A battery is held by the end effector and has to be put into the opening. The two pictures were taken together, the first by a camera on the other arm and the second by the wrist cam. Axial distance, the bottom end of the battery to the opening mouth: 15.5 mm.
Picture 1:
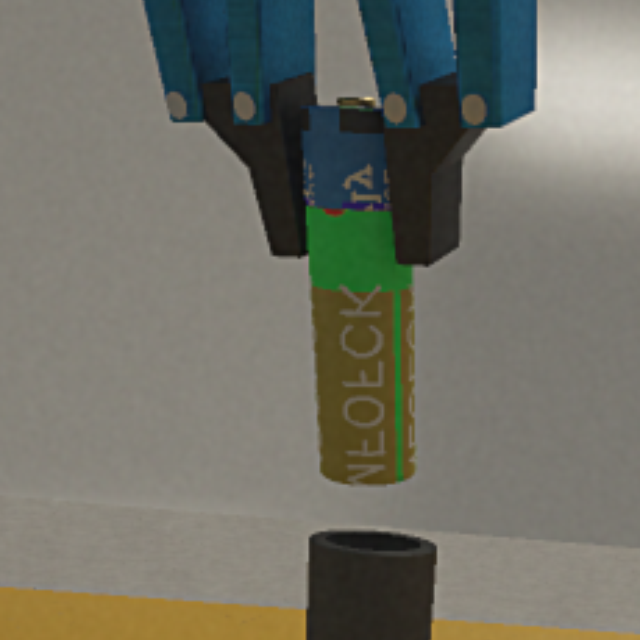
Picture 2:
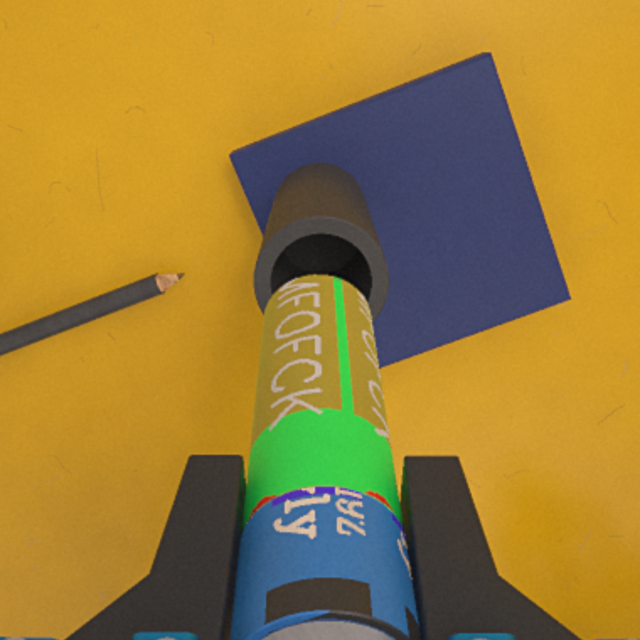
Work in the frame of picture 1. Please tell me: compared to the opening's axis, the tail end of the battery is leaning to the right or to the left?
Left
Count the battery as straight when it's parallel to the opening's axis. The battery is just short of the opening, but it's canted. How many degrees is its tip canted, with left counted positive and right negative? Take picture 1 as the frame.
-5°
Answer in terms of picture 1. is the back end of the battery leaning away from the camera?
no
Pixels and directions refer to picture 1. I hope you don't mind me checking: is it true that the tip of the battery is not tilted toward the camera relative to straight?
Yes
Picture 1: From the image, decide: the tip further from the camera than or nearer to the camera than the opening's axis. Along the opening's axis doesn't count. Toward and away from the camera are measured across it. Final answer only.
Nearer
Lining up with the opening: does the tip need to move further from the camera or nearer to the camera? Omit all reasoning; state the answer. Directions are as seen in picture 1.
Further
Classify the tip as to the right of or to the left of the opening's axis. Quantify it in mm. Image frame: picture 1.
Left, 2 mm
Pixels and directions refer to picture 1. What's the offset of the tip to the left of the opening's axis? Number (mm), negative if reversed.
+2
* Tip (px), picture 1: [368, 472]
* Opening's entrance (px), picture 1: [373, 541]
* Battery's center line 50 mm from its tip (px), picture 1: [360, 223]
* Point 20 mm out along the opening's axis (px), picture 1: [378, 451]
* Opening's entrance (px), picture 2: [321, 282]
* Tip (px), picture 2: [317, 321]
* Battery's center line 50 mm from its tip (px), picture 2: [322, 528]
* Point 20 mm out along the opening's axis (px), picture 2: [322, 316]
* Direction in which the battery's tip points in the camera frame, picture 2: [-0.02, -0.41, 0.91]
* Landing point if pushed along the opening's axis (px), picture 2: [317, 294]
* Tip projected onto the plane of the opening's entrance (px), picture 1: [364, 542]
